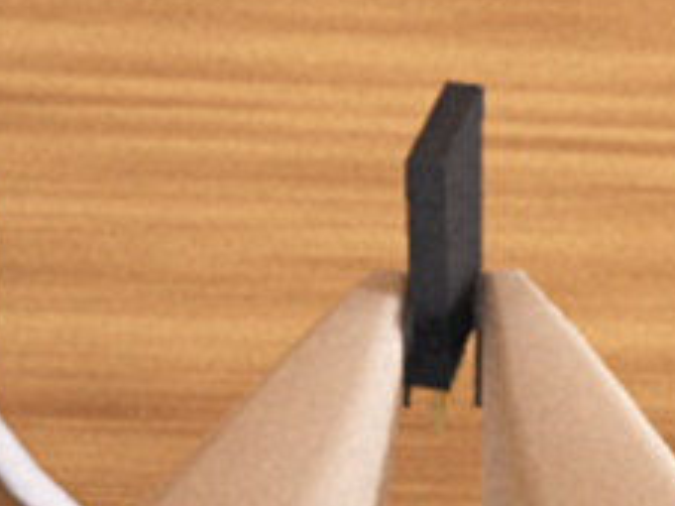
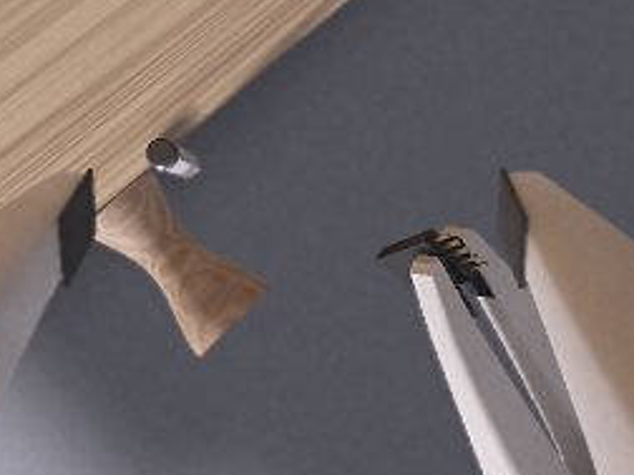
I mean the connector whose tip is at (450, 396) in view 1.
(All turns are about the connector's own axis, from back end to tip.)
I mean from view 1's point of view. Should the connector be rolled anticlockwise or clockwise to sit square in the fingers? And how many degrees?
Anticlockwise, 13 degrees
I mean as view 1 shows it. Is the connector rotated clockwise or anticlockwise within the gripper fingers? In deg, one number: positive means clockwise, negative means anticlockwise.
+13
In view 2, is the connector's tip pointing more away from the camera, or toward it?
Toward
